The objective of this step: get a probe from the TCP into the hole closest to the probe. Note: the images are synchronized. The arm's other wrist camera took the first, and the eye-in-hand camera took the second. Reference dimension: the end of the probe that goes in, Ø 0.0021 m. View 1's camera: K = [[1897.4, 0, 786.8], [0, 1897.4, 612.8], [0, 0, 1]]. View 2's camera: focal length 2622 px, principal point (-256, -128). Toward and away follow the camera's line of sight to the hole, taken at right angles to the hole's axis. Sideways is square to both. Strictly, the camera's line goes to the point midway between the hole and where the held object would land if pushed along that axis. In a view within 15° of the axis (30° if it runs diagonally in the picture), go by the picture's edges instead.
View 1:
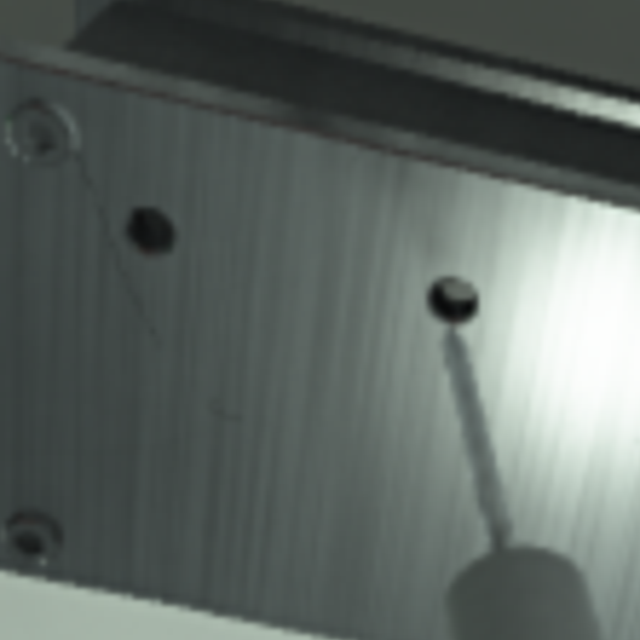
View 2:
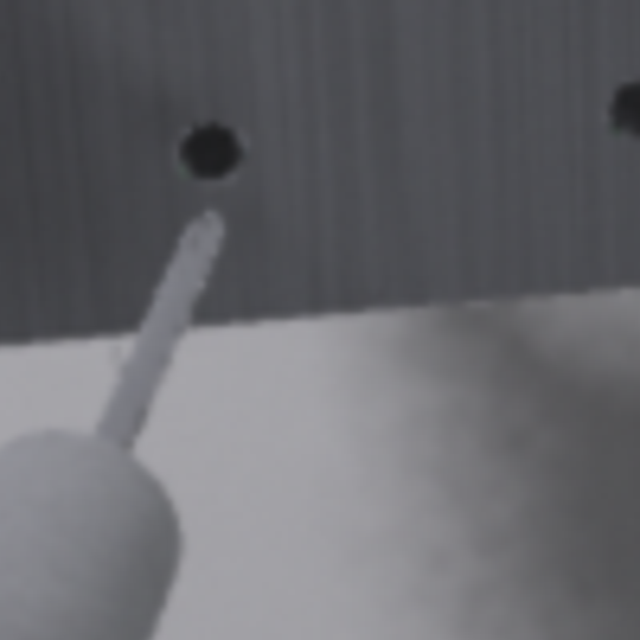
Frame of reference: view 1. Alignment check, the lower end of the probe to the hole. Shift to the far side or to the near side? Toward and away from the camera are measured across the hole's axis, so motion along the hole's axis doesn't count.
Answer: Far side

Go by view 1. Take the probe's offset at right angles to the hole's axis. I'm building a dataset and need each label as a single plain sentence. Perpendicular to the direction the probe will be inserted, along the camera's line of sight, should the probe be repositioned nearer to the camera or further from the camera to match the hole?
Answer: It should be repositioned further from the camera.

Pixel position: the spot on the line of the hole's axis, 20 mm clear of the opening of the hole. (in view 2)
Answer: (258, 313)

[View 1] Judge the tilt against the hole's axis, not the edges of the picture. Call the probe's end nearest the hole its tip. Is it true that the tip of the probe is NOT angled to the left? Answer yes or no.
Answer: no

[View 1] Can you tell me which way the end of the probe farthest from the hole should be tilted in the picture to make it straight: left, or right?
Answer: Left

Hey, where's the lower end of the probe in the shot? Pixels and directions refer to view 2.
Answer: (215, 212)

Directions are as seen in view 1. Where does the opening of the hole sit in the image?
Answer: (452, 301)

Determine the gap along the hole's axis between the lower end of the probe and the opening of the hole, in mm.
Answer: 6.2

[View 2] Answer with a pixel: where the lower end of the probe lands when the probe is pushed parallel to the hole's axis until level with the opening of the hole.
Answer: (202, 167)

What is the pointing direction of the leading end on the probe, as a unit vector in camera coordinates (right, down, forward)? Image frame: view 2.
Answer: [0.34, -0.29, 0.89]

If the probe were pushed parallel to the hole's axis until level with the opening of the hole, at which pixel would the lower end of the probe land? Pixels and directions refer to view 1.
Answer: (461, 294)

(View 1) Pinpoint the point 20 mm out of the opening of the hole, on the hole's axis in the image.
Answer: (410, 408)

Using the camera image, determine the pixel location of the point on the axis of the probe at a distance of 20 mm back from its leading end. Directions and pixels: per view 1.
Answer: (482, 464)

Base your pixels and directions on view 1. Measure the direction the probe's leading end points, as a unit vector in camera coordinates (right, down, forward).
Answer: [-0.26, -0.65, 0.72]

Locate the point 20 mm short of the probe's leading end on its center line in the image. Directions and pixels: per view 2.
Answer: (146, 366)

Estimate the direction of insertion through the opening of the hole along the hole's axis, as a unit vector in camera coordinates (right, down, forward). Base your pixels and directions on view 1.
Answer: [0.02, -0.56, 0.83]

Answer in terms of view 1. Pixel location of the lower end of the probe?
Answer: (449, 325)

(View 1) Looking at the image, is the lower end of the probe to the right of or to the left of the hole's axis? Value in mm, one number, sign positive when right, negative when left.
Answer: 0.4

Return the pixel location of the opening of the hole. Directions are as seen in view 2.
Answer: (211, 154)

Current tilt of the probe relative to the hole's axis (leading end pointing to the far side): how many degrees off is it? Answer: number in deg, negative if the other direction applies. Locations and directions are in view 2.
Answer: 7

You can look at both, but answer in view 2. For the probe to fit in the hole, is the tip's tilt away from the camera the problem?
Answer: Yes
